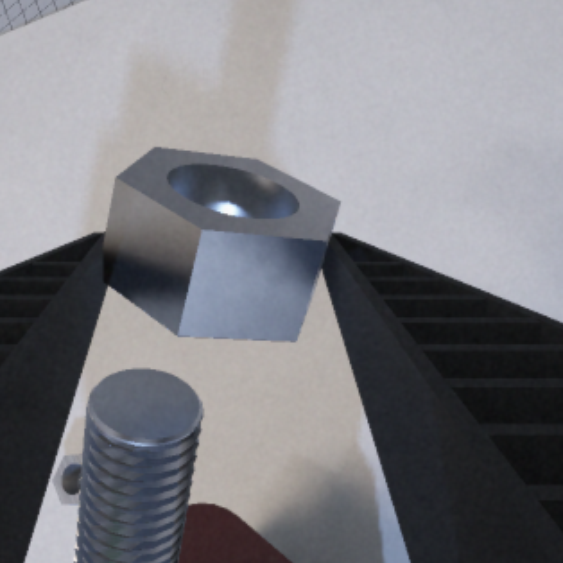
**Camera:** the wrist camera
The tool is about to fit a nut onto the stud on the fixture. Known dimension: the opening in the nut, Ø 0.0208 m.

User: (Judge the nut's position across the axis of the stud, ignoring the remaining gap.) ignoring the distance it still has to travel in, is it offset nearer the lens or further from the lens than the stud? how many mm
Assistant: further from the lens, 4.5 mm

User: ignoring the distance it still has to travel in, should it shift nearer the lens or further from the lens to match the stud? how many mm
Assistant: nearer the lens, 4.5 mm

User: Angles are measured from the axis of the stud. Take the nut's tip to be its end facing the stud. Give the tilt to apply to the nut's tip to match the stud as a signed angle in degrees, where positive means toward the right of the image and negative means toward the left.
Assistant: +5°

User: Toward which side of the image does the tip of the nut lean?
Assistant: Left

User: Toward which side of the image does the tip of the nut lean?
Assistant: Left

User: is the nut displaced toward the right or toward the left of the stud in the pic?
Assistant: toward the right

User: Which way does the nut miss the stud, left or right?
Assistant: right

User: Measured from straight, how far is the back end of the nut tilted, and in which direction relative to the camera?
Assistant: 5°, away from the camera
